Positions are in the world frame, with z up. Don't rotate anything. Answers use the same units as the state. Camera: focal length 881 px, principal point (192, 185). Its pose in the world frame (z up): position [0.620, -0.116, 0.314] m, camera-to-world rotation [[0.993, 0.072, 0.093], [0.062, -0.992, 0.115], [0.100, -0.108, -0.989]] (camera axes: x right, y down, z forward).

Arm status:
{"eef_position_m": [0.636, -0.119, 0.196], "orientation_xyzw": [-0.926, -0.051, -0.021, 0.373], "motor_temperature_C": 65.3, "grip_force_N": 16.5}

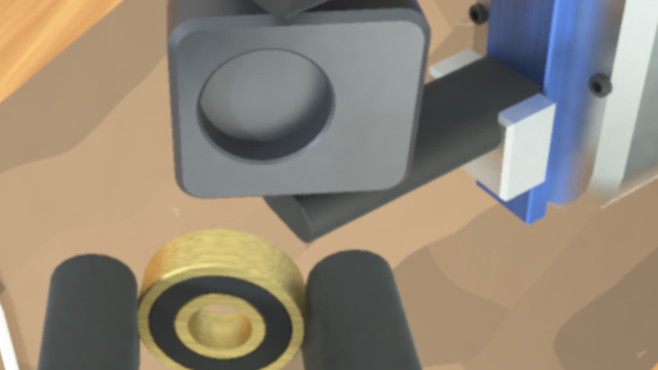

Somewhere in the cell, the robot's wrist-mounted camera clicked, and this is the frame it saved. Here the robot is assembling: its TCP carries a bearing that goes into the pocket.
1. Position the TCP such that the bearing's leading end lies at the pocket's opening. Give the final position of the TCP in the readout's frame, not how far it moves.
[0.646, -0.087, 0.166]
